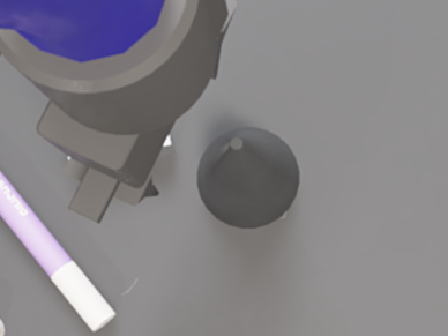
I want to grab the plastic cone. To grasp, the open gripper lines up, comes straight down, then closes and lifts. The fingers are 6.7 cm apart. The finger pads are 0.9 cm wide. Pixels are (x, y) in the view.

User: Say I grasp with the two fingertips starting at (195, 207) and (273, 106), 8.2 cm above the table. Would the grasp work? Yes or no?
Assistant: Yes
